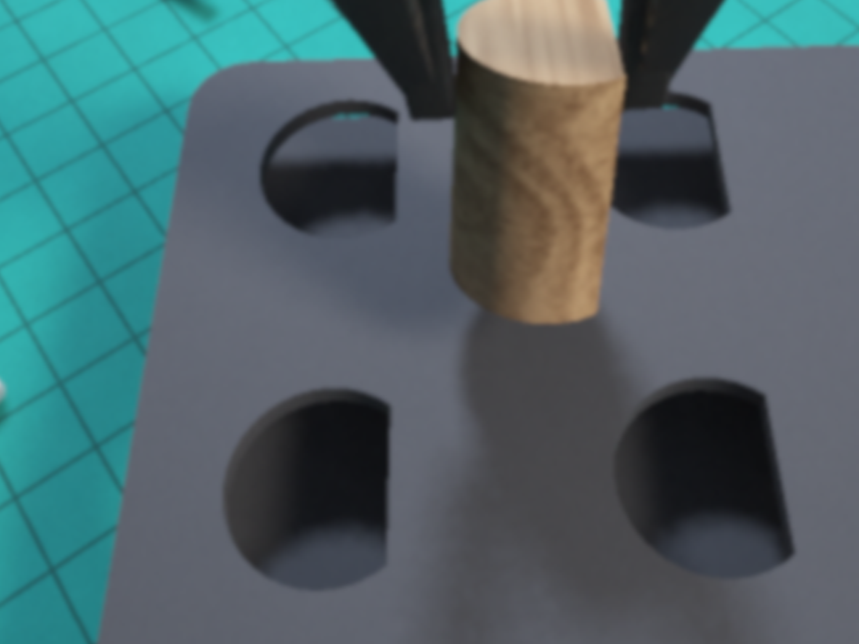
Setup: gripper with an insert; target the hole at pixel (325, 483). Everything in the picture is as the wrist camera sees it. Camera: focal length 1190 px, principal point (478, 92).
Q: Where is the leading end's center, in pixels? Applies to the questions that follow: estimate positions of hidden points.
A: (538, 262)
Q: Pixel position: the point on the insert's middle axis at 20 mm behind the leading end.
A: (548, 143)
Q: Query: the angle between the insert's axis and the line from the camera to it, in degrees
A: 51
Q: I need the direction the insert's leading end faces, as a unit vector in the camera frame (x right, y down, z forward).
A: [-0.04, 0.86, 0.51]
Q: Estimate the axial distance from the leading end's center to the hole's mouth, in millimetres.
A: 12
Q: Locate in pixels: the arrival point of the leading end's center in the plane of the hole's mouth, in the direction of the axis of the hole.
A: (536, 305)
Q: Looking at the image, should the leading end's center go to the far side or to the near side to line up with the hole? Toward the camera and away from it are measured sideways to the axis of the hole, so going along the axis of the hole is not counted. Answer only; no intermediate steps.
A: Near side
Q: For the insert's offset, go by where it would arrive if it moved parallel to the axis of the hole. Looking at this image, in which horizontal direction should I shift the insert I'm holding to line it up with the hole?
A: To the left.
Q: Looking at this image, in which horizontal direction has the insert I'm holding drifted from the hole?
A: To the right.
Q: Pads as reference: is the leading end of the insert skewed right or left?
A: Left
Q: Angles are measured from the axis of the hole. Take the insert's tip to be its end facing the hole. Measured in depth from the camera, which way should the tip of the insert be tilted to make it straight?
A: Away from the camera
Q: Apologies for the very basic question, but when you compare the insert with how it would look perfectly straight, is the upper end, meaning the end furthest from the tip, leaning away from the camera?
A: Yes
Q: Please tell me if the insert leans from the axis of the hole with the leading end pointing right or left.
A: Left
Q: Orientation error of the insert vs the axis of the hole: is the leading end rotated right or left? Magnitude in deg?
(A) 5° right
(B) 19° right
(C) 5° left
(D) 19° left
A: C
